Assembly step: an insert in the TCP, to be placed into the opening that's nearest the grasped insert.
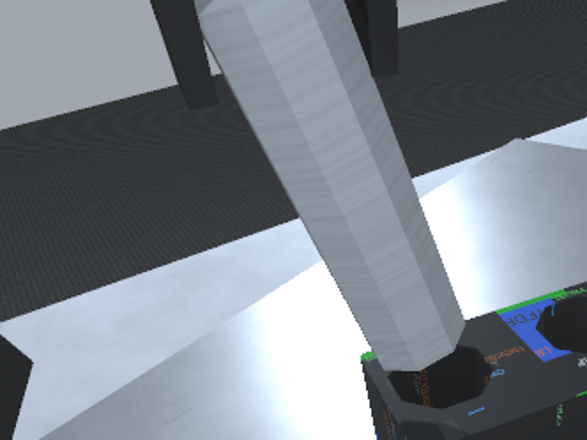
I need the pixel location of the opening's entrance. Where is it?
[440, 373]

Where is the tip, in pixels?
[417, 336]

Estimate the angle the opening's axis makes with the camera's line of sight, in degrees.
52°

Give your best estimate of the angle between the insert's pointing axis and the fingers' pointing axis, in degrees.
17°

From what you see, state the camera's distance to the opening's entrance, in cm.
25.5 cm

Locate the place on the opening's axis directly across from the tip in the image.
[436, 333]

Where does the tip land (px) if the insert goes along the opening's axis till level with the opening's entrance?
[422, 375]

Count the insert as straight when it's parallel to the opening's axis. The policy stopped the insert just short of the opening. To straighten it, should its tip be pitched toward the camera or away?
Its tip should be pitched toward the camera.

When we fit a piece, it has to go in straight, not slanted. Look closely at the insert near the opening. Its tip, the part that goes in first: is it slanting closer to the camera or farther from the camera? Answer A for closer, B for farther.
B

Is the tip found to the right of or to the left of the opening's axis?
left

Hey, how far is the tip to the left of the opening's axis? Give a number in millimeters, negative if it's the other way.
7.0
